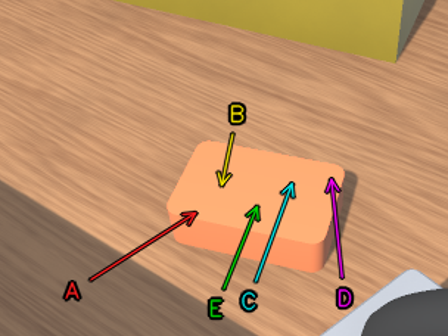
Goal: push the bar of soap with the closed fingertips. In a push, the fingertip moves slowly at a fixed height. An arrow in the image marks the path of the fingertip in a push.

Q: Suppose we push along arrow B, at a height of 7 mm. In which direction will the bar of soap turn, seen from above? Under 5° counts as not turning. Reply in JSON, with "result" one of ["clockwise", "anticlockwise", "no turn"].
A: {"result": "anticlockwise"}
